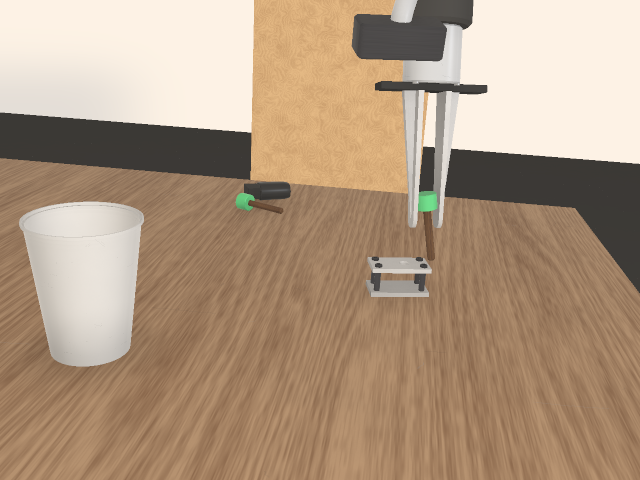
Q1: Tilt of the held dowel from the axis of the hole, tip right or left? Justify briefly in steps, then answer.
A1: Tip at (431, 259)
50 mm back along its center line: (426, 202)
If it were straight, that would be at (437, 203)
The difference has a component of 11.5 px left
At about 1.22 px/mm, that's 11.5 / 1.22 = 9.4 mm
Its back end leans asin(9.4 / 50) = 11° that way, so its tip points right
Answer: right
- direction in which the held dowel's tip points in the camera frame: [0.12, 0.95, 0.28]
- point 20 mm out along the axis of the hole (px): (406, 240)
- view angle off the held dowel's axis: 72°
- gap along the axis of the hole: 0.6 mm
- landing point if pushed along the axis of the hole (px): (431, 260)
